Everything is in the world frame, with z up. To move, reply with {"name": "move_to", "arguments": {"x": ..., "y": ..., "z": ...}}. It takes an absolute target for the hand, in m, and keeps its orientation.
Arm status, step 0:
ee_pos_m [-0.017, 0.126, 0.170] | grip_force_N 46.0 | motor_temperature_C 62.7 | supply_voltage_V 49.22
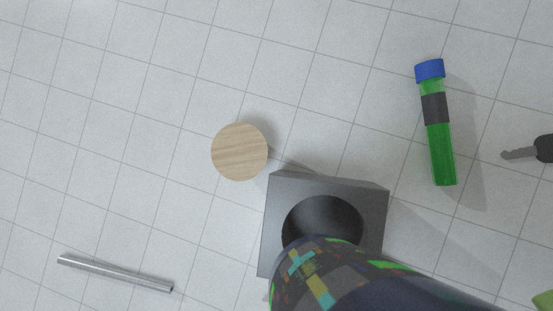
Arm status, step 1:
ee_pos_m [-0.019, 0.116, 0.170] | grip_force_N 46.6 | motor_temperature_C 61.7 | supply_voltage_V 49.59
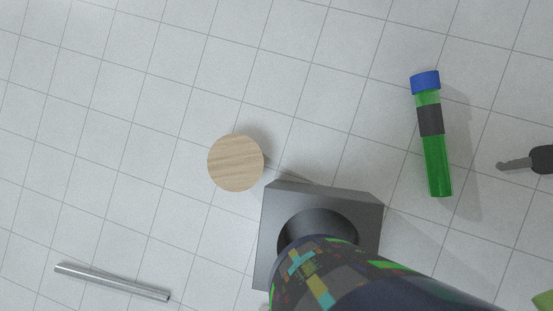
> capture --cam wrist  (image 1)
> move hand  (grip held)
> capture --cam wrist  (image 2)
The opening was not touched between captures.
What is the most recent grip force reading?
46.6 N

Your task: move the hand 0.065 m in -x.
{"name": "move_to", "arguments": {"x": -0.084, "y": 0.116, "z": 0.170}}
